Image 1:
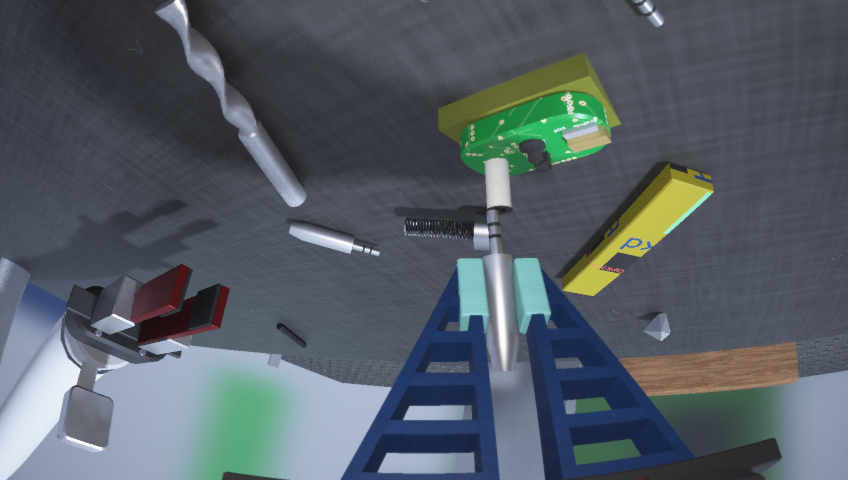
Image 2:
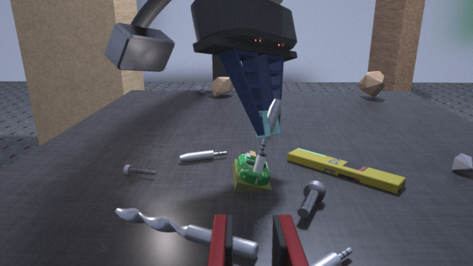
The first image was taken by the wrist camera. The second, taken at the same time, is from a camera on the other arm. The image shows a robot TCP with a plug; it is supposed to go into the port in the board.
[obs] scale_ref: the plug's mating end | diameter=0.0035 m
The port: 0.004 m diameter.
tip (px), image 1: [492, 210]
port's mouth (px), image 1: [499, 210]
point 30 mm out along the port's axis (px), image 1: [503, 314]
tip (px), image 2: [260, 154]
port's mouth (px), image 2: [262, 154]
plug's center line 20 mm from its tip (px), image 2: [267, 130]
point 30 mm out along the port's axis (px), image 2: [273, 119]
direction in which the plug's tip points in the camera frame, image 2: [-0.27, 0.92, 0.26]
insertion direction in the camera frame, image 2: [-0.25, 0.92, 0.30]
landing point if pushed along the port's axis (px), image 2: [260, 154]
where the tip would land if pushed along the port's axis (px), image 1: [492, 209]
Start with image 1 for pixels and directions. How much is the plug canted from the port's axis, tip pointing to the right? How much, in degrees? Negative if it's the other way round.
-2
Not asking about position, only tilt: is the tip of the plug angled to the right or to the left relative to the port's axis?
left
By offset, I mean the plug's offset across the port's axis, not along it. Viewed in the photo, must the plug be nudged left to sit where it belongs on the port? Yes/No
No
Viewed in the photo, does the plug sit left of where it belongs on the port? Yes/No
Yes
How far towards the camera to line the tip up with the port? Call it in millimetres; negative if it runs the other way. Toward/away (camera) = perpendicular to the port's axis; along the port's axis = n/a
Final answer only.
-1.1
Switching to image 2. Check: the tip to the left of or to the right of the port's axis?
left
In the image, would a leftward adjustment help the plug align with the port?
No
